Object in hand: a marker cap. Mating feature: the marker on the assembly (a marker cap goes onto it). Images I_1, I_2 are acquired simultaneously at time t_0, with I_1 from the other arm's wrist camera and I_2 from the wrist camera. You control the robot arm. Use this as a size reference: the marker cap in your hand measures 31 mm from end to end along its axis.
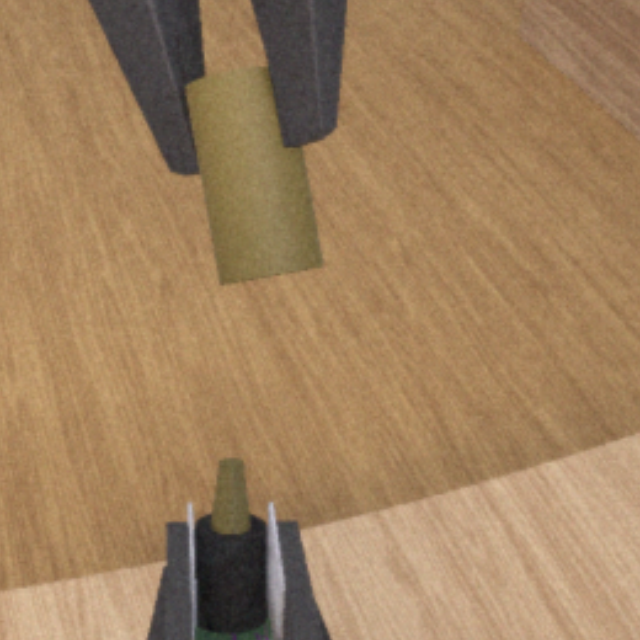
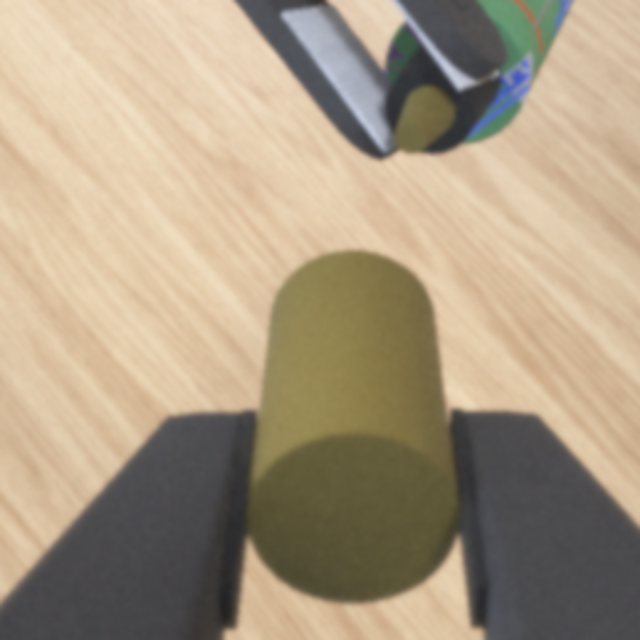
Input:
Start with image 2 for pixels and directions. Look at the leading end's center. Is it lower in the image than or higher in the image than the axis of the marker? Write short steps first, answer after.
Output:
Leading end at (352,322), marker at (410,138)
Gap along the axis ≈ 27.1 mm
Pushed straight on, it lands at (414,219)
Its miss has a component of 80.5 px down in the image
Scale that way ≈ 8.19 px/mm
Offset = 80.5 / 8.19 = 9.8 mm
=> lower

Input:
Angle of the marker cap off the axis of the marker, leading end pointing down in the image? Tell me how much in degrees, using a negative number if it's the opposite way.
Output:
-2

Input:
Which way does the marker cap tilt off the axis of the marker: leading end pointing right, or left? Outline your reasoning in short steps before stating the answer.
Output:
Leading end at (352,322)
30 mm back along its center line: (353,515)
If it were straight, that would be at (249,497)
The difference has a component of 100.4 px right
At about 12.7 px/mm, that's 100.4 / 12.7 = 7.9 mm
Its rear end leans asin(7.9 / 30) = 15° that way, so its leading end points left
=> left
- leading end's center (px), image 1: (272,276)
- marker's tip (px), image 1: (231,462)
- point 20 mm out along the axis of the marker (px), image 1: (233,334)
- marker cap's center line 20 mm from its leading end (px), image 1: (249,147)
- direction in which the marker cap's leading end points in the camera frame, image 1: [0.17, 0.98, -0.14]
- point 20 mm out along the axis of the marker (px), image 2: (365,202)
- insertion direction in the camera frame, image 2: [0.25, -0.42, 0.87]
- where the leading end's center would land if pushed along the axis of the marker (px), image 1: (268,444)
